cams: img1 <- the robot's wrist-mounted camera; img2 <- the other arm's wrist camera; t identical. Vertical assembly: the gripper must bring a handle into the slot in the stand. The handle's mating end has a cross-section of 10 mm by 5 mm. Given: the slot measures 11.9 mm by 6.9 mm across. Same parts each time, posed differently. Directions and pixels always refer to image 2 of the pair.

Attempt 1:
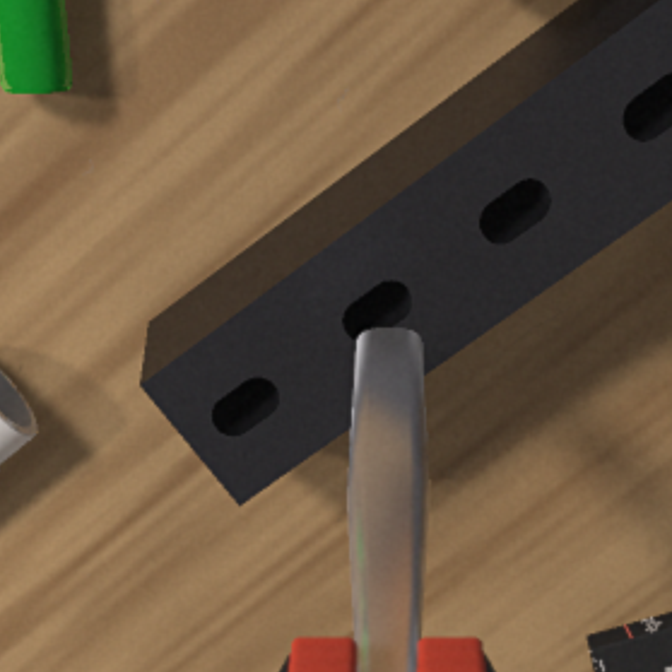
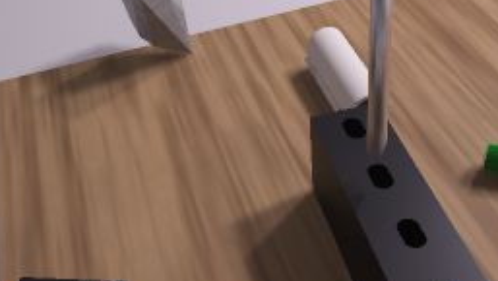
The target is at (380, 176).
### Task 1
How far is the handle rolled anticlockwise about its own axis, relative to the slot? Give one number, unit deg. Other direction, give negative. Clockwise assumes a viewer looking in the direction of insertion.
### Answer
-34.7
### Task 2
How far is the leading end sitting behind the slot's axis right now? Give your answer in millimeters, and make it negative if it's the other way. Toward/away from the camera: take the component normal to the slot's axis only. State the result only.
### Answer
-0.7
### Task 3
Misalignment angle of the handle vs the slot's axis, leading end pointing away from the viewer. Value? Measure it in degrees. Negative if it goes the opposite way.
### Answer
-6.0

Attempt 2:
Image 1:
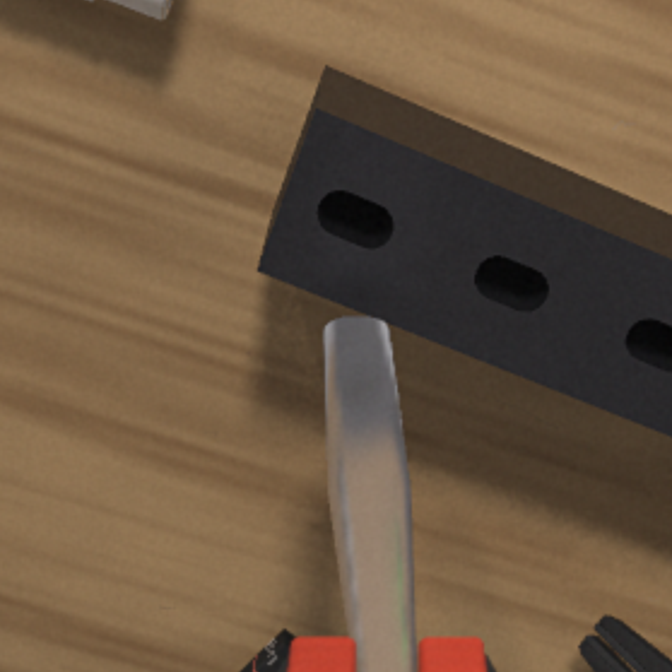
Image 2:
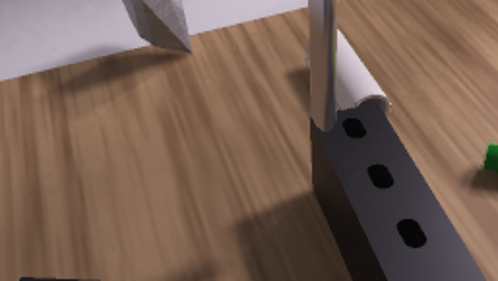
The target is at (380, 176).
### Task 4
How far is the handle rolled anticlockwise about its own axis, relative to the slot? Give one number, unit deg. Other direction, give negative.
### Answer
22.2
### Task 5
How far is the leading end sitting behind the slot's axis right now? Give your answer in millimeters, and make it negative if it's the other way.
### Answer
15.3
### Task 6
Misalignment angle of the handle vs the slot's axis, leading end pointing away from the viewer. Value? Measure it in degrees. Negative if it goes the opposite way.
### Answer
2.7

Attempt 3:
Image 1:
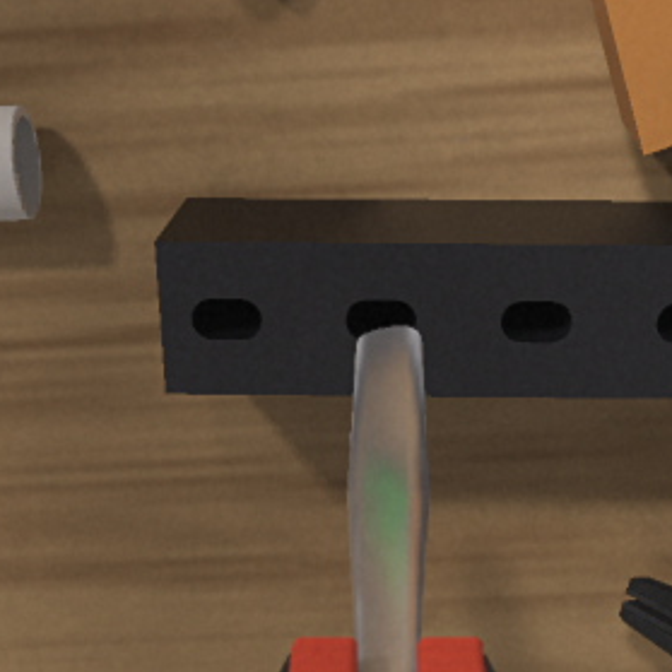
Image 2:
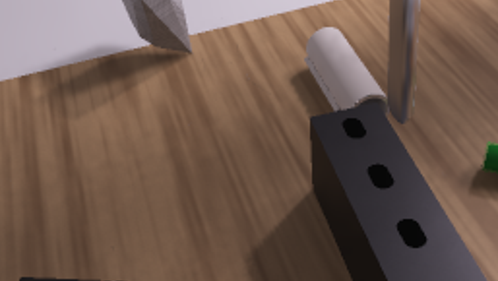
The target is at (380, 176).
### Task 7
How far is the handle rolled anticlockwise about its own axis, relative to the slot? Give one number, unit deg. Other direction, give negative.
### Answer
9.8
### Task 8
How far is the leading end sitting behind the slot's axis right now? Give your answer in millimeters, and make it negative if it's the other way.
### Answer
-0.3
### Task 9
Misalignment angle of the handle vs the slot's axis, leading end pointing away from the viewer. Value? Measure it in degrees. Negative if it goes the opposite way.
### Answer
2.6

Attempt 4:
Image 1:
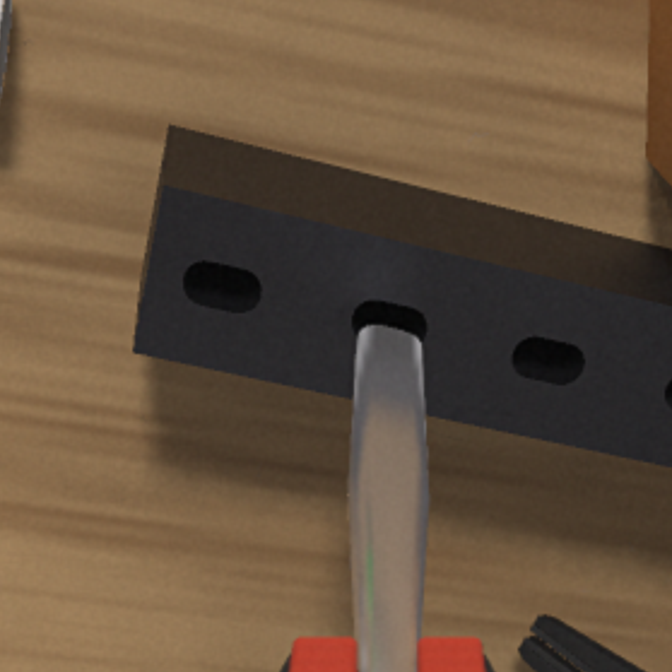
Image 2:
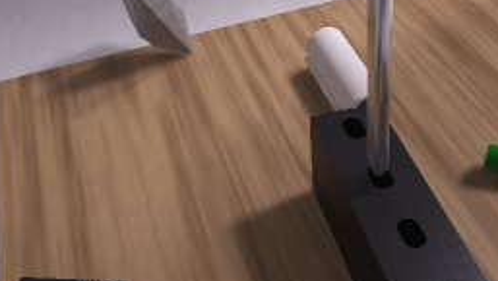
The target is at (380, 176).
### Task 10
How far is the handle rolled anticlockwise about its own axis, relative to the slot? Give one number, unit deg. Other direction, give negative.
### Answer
0.7
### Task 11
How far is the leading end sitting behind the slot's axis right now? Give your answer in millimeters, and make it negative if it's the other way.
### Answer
-0.4
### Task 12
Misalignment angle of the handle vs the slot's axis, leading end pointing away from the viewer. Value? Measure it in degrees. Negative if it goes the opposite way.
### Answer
-5.7

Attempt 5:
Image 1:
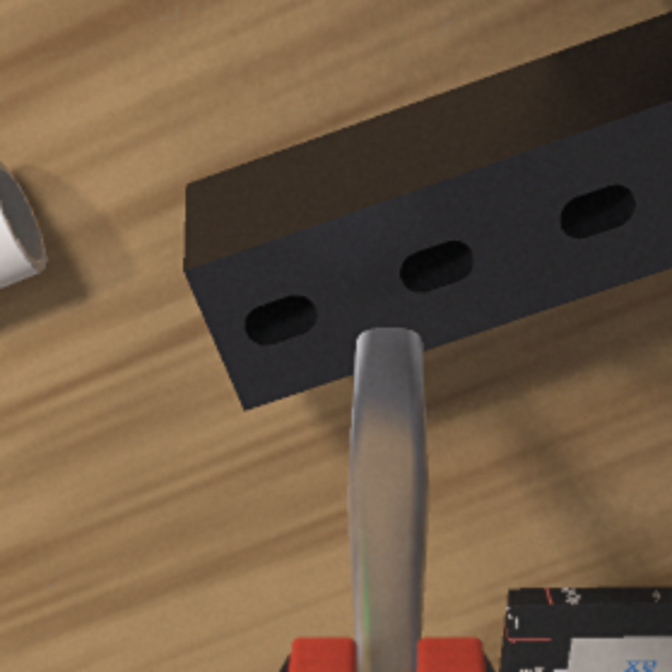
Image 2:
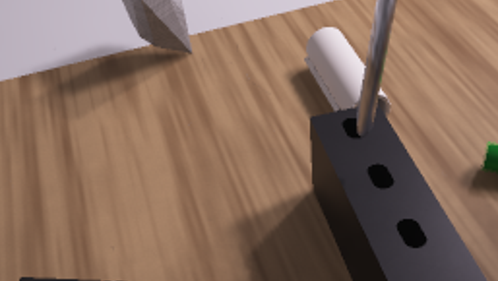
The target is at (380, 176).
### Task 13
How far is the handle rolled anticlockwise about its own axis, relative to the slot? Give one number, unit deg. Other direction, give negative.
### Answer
-18.1
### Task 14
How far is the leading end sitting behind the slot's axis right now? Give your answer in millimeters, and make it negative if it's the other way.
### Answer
8.1
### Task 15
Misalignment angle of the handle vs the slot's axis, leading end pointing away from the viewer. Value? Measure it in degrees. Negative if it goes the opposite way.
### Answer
-5.8

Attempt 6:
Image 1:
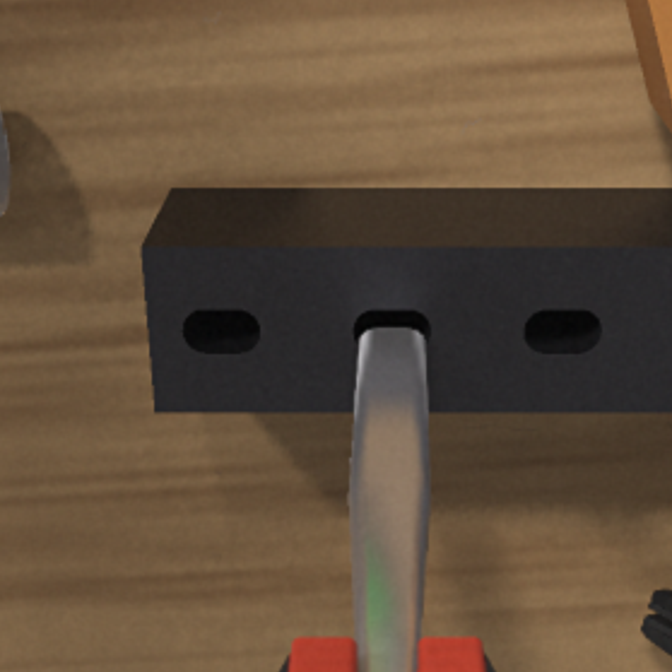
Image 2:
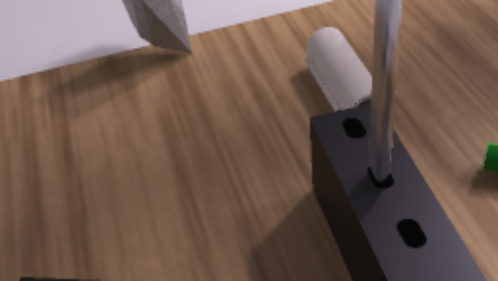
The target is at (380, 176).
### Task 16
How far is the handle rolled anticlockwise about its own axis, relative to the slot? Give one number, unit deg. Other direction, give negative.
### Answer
0.0
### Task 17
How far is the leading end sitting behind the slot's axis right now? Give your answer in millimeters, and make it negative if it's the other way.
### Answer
-0.2
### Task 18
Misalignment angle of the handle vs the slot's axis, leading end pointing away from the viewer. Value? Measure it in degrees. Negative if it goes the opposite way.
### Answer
-0.1
